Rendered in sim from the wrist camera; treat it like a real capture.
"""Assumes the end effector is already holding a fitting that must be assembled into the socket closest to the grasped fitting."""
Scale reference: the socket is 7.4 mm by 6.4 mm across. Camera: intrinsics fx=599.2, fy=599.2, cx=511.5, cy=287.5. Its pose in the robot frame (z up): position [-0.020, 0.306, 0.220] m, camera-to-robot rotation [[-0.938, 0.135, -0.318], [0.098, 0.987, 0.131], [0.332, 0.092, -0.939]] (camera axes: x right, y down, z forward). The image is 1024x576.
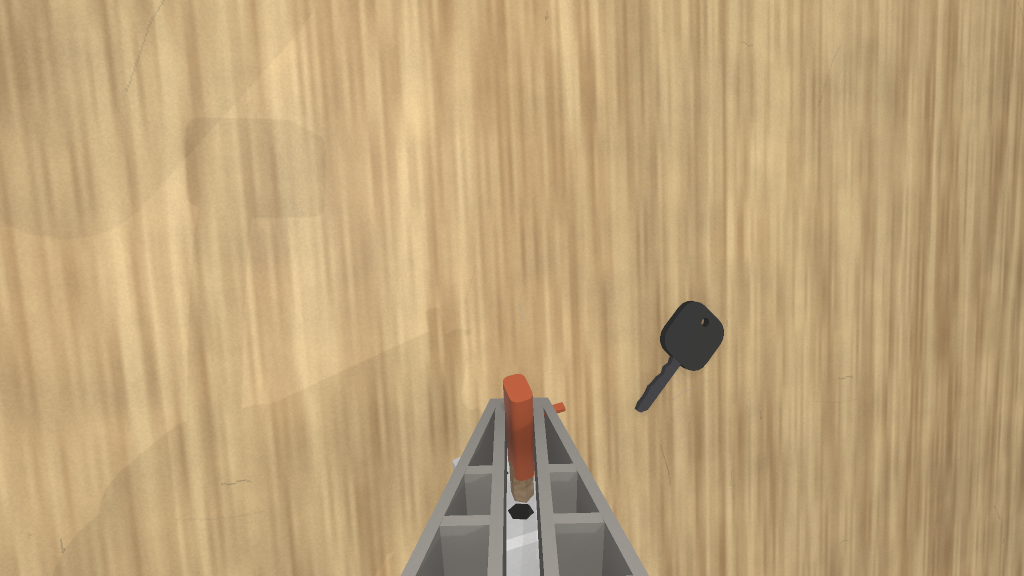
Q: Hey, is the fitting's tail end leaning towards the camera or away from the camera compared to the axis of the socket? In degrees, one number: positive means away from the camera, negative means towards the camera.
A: -19
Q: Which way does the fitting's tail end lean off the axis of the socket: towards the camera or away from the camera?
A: Towards
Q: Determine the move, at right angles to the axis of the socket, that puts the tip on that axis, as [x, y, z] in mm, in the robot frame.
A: [0.0, -0.3, -1.5]
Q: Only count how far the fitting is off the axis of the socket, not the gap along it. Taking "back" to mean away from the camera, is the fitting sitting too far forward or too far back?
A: too far forward
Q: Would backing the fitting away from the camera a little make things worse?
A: No
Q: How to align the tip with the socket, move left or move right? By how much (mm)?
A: Left, 0.6 mm
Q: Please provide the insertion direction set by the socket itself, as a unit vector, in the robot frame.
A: [0.00, 0.98, -0.20]
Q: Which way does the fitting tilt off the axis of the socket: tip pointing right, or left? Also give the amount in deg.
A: Right, 1°
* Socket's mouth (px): [520, 511]
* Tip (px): [522, 493]
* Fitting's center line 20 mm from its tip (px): [520, 447]
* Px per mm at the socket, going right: 3.6
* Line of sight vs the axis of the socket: 51°
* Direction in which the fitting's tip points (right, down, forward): [0.04, 0.79, 0.61]
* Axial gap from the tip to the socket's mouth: 7.0 mm
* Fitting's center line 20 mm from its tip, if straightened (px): [520, 428]
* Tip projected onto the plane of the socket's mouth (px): [523, 514]
